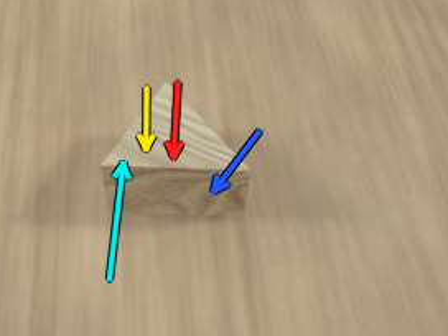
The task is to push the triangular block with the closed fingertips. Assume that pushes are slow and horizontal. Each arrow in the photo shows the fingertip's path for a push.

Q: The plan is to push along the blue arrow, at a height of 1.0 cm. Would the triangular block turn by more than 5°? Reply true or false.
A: true
